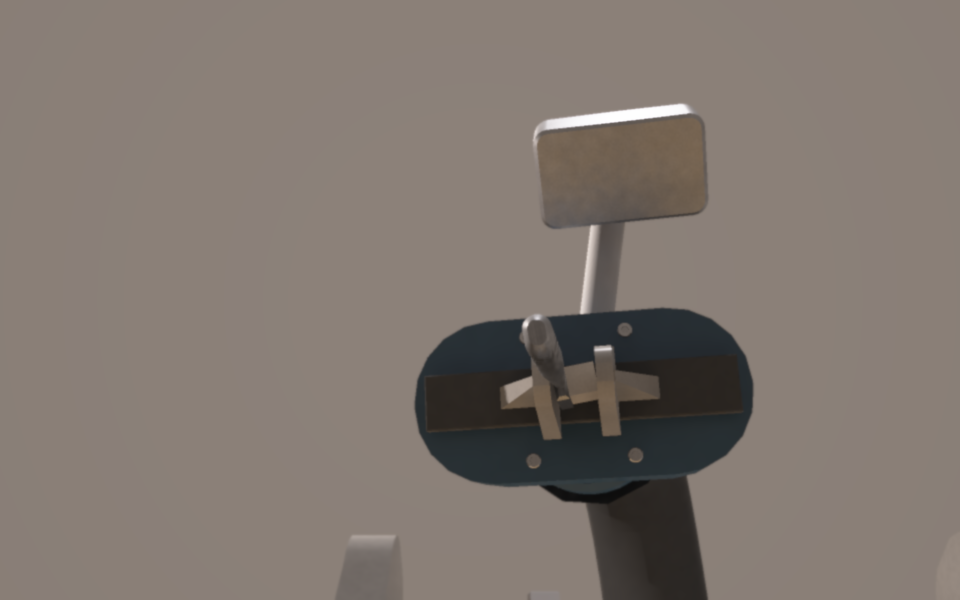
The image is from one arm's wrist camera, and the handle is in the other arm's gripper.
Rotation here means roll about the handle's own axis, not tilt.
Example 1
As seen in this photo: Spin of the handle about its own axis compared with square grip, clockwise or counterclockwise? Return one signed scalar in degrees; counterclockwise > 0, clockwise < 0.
+7
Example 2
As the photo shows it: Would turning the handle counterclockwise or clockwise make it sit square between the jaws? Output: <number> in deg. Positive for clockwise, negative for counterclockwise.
+7
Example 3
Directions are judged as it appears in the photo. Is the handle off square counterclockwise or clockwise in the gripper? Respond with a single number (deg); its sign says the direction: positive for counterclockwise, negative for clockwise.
+7
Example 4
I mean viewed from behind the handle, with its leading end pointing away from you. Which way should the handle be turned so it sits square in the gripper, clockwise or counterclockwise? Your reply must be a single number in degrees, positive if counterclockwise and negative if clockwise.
+7
